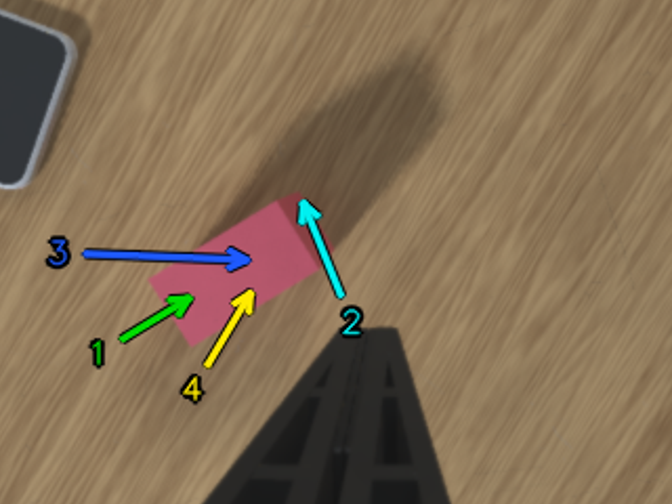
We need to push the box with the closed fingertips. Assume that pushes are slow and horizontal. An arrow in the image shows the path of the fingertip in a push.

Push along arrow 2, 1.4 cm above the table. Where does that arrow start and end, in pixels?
From [341, 295] to [303, 203]

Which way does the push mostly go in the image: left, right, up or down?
up

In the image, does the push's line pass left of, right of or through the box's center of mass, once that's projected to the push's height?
Right of it

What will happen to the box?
It slides, and turns counterclockwise by about 45° (seen from above).
